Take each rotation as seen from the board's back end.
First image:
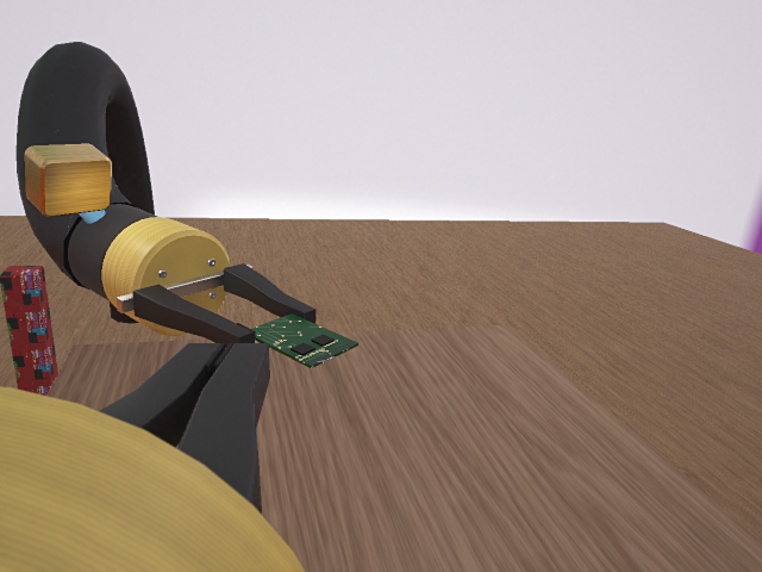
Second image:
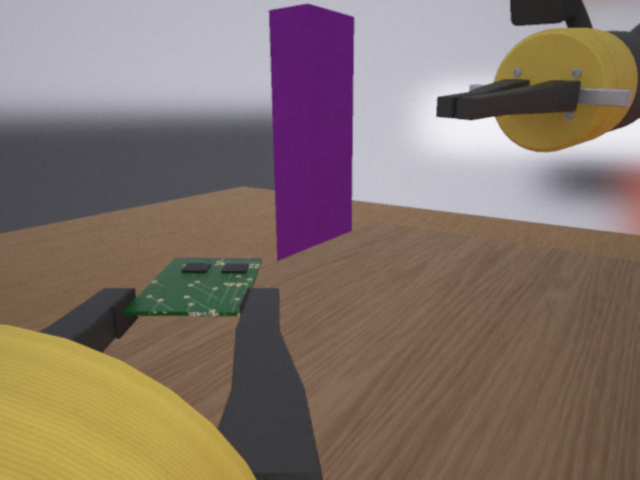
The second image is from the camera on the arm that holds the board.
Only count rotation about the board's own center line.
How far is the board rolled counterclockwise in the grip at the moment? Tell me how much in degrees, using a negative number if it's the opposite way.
-1
